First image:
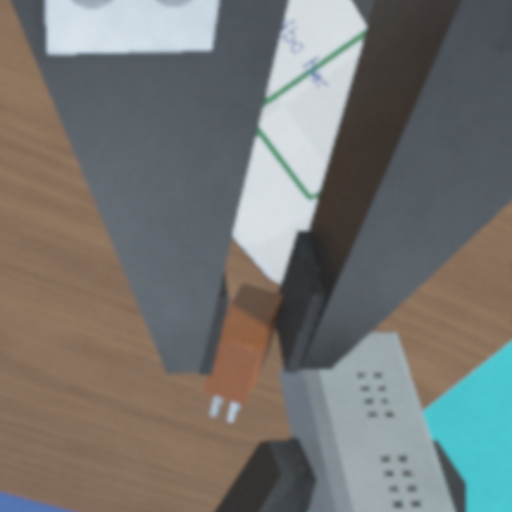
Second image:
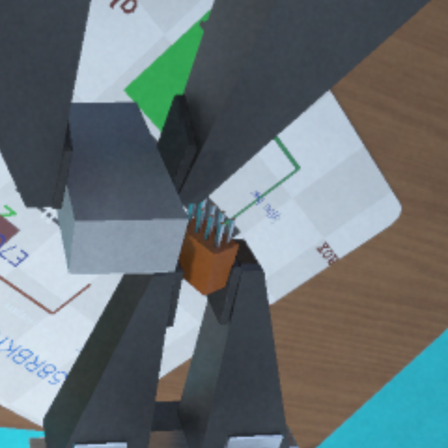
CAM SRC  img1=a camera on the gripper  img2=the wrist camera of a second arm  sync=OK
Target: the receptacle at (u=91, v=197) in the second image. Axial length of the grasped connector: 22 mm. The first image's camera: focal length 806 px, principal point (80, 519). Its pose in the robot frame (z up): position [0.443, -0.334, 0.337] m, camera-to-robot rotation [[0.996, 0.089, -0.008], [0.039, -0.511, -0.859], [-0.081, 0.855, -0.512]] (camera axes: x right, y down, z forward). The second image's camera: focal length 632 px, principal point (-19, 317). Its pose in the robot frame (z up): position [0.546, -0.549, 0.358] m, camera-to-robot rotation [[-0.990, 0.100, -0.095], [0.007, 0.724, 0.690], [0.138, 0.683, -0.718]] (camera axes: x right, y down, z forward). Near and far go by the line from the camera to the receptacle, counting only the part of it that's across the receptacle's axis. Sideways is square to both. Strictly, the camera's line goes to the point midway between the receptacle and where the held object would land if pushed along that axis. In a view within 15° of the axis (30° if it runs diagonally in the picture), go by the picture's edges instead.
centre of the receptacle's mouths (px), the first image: (374, 393)
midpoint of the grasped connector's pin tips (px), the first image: (231, 398)
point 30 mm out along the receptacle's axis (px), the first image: (435, 280)
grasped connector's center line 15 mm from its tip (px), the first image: (243, 344)
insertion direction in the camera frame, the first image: [-0.04, 0.52, 0.85]
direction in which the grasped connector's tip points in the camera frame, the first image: [0.00, 0.53, 0.85]
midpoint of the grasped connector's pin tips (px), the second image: (212, 210)
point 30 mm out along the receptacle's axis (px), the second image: (79, 285)
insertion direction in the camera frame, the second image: [-0.01, -0.71, -0.70]
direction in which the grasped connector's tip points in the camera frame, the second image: [-0.05, -0.70, -0.71]
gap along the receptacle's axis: 2.5 mm
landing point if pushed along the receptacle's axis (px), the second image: (215, 202)
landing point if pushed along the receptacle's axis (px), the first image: (228, 406)
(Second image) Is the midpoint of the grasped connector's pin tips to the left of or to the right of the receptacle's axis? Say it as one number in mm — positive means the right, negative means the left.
30.0
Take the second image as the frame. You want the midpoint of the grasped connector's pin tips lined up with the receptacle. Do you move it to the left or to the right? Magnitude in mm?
30.0 mm left
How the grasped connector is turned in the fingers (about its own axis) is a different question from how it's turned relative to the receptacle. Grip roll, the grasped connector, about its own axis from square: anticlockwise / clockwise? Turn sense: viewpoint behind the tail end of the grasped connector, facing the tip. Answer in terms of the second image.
clockwise
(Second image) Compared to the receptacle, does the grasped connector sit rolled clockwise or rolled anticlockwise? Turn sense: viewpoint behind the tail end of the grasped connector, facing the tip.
clockwise
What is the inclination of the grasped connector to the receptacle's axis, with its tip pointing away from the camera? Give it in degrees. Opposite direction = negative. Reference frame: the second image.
-2
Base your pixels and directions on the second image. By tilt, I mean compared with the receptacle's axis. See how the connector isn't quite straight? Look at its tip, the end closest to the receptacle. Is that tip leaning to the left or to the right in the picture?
Left
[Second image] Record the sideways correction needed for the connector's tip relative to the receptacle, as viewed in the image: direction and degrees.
Right, 2°
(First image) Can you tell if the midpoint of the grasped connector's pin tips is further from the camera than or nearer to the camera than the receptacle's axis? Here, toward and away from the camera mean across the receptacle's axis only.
nearer
